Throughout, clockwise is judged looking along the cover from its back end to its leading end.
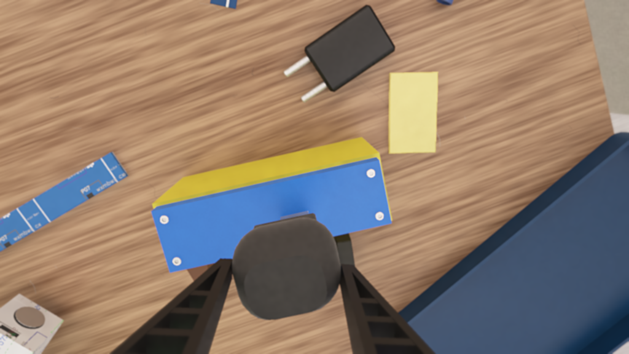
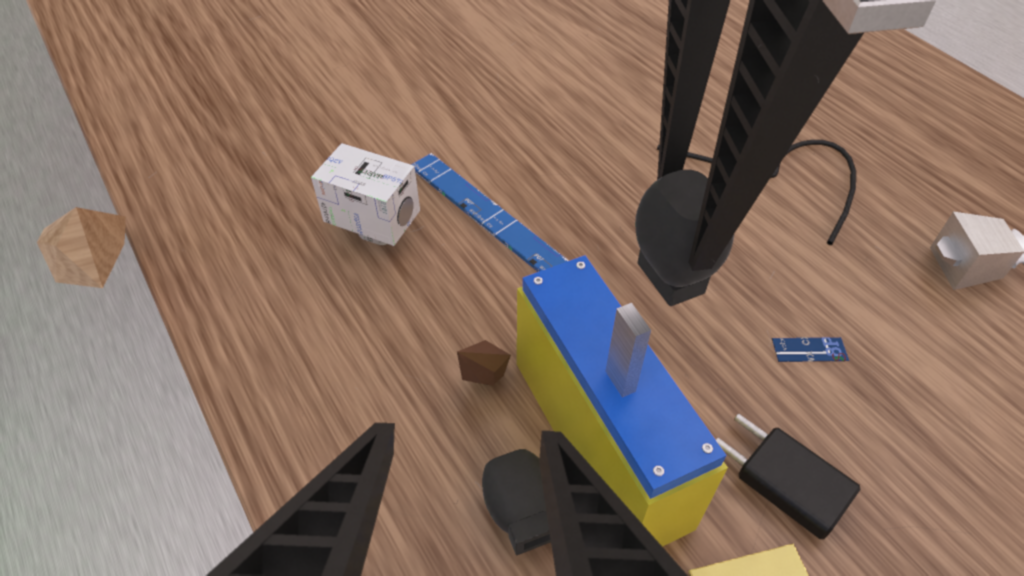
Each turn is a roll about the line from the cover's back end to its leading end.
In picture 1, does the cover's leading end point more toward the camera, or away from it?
Away
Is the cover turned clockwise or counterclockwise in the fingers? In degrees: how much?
Counterclockwise, 16°
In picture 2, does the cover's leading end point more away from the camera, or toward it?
Away
